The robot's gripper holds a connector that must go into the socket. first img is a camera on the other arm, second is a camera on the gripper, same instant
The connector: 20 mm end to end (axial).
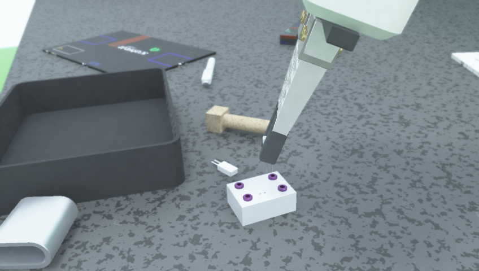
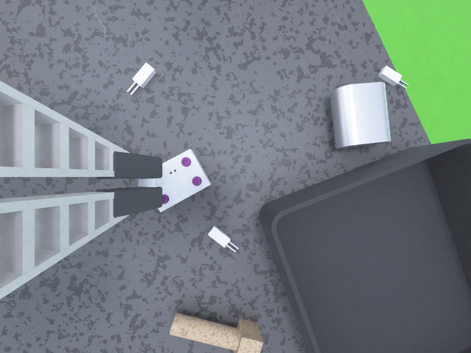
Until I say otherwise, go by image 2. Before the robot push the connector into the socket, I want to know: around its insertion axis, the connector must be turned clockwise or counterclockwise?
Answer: Counterclockwise

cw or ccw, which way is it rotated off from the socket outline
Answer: cw

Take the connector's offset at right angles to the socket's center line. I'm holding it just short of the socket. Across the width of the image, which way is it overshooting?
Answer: To the left.

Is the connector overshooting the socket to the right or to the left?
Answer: left

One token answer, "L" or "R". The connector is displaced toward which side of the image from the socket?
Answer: L

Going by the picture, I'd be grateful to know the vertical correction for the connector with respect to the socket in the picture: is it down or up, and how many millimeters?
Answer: Up, 5 mm

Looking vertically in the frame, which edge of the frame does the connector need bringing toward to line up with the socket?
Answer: The top edge
